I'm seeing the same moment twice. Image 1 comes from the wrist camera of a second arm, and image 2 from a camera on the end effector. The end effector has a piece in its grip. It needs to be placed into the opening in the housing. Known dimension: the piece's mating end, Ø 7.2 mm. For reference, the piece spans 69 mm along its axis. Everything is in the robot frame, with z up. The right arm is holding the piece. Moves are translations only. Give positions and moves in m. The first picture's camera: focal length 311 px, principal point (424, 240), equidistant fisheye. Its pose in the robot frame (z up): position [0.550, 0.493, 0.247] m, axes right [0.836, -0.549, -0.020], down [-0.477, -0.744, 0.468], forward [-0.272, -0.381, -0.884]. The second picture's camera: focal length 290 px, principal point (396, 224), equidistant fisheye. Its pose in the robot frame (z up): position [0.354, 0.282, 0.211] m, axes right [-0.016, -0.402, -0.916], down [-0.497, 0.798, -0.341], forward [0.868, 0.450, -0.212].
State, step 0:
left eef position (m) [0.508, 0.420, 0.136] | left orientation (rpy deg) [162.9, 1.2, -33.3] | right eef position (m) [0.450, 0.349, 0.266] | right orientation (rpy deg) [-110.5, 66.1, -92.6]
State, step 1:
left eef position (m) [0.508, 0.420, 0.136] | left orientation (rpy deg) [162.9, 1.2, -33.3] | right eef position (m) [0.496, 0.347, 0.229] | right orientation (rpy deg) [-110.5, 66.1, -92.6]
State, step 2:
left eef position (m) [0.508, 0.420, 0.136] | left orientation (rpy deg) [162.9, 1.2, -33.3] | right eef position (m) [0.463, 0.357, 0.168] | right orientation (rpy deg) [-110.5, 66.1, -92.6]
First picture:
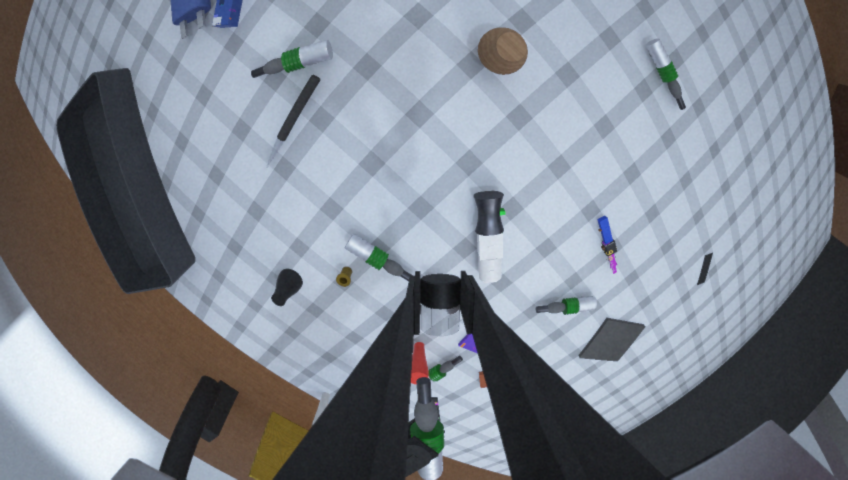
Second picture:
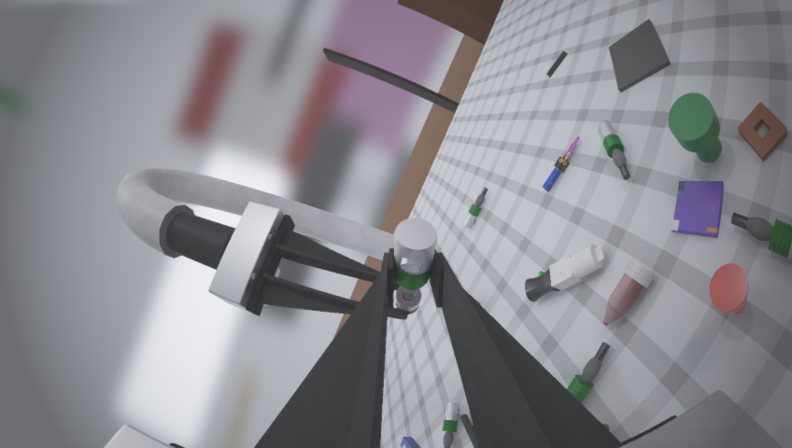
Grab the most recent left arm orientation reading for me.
[162.9, 1.2, -33.3]
